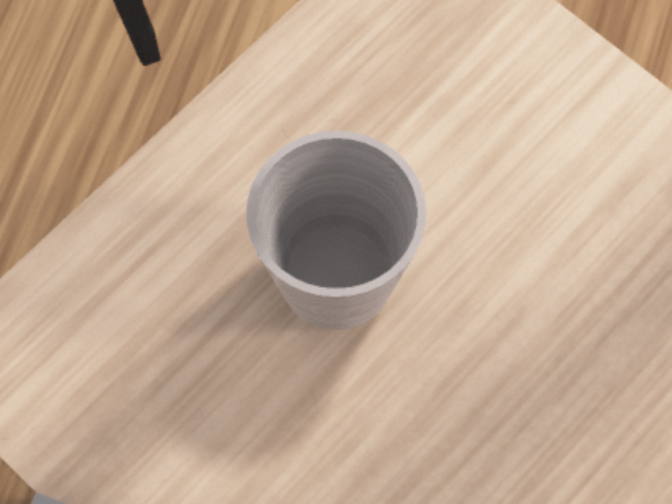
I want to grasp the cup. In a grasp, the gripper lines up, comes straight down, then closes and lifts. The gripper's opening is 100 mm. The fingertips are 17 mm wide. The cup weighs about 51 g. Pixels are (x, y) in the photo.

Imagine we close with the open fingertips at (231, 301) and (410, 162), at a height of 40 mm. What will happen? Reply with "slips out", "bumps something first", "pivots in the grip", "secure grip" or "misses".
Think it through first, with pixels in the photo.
Way in: clear.
The fingers overlap it by 35 mm from their tips.
Width at the pads: 69 mm
Once gripped, the pads press on it head-on.
Weight: about 51 g
Center of mass: (336, 247), 8 mm horizontally from the middle of where it's gripped
The pads can hold that.
Answer: secure grip
